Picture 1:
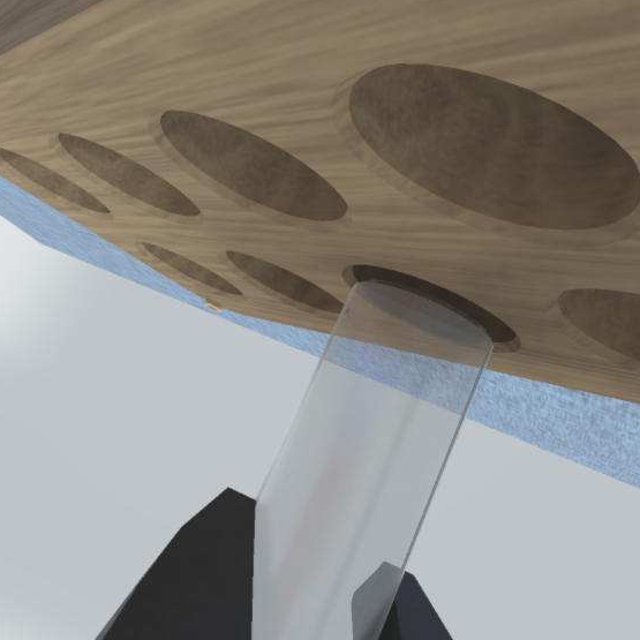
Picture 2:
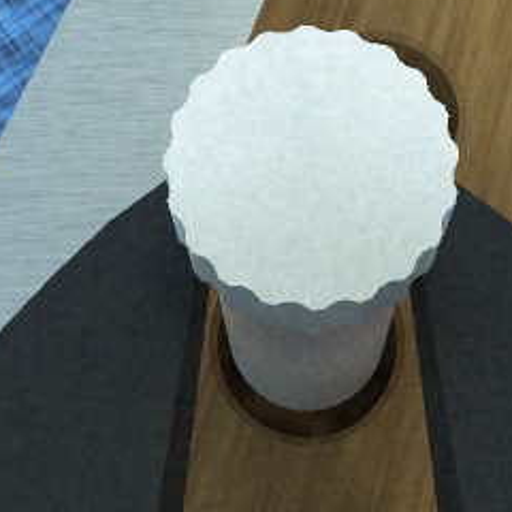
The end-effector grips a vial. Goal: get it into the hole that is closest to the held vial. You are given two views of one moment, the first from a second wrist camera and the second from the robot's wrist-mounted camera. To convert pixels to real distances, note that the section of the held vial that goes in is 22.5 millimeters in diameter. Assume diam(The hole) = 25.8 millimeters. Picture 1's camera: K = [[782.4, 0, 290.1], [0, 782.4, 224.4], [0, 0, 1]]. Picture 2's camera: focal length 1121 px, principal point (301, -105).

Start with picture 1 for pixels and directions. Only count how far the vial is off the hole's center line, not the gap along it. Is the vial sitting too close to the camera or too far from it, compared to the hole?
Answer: Too far
